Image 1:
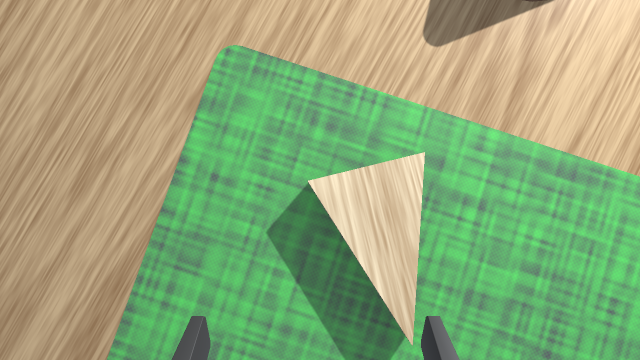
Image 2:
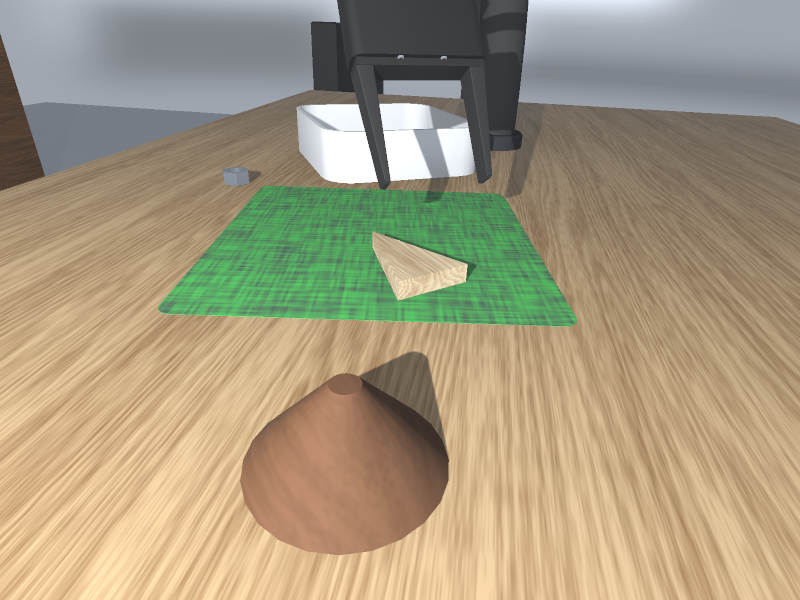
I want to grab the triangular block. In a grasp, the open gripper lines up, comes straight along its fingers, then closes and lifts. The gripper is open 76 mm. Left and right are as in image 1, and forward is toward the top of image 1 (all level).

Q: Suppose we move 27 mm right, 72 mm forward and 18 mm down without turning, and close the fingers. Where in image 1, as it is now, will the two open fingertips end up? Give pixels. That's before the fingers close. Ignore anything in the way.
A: (288, 137) and (473, 138)

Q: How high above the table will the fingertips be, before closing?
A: 37 mm

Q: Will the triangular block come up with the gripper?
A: No.
